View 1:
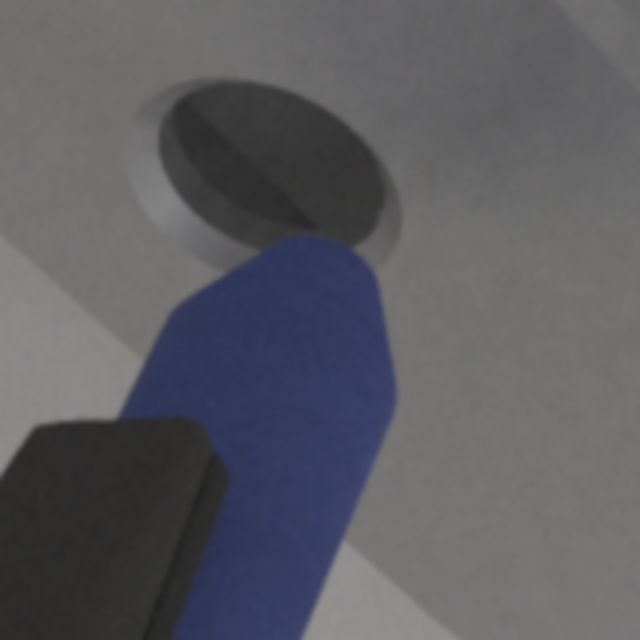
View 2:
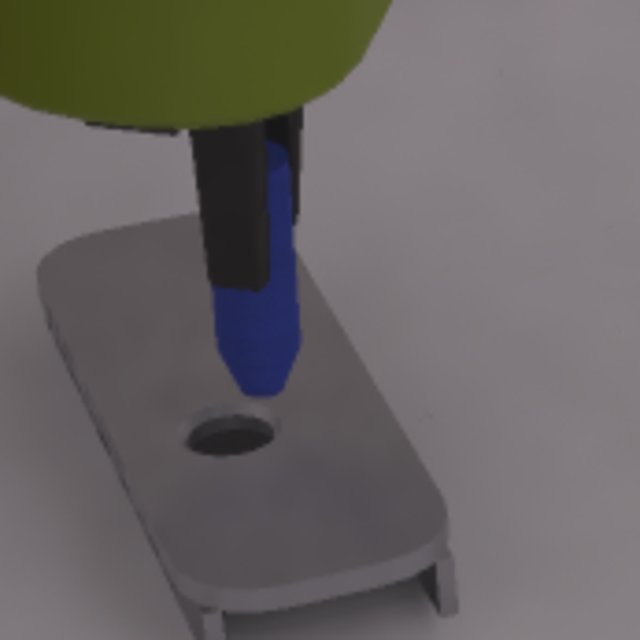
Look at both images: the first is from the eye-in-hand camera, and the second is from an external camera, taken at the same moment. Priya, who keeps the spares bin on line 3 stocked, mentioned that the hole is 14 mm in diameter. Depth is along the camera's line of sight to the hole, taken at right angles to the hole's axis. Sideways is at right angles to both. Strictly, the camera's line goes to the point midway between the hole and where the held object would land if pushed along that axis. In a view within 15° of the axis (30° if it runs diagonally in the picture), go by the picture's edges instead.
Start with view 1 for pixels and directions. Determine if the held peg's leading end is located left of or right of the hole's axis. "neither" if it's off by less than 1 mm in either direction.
right
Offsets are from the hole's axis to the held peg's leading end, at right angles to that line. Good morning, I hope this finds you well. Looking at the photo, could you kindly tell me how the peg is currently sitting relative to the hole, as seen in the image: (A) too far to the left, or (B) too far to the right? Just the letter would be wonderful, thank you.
B
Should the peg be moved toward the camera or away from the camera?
away from the camera
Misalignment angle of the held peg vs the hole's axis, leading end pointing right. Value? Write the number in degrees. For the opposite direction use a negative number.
-0.8
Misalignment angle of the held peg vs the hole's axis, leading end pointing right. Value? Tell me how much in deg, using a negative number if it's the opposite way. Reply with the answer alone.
-0.8
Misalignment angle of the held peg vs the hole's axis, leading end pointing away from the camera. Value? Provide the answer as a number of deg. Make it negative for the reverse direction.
+2.6
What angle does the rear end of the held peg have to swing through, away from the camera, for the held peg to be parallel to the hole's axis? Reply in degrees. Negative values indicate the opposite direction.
+2.6
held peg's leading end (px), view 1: (320, 280)
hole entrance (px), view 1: (263, 188)
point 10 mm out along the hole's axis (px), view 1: (206, 298)
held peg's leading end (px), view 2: (262, 387)
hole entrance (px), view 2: (229, 429)
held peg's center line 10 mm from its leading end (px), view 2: (258, 333)
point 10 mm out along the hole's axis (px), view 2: (222, 376)
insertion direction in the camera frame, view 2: [0.00, 0.83, 0.55]
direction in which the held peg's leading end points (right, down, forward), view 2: [-0.04, 0.85, 0.53]
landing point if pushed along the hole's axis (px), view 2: (267, 431)
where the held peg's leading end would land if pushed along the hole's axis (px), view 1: (364, 190)
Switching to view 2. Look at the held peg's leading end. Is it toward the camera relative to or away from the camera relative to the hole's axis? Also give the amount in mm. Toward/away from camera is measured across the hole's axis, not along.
2.1 mm toward
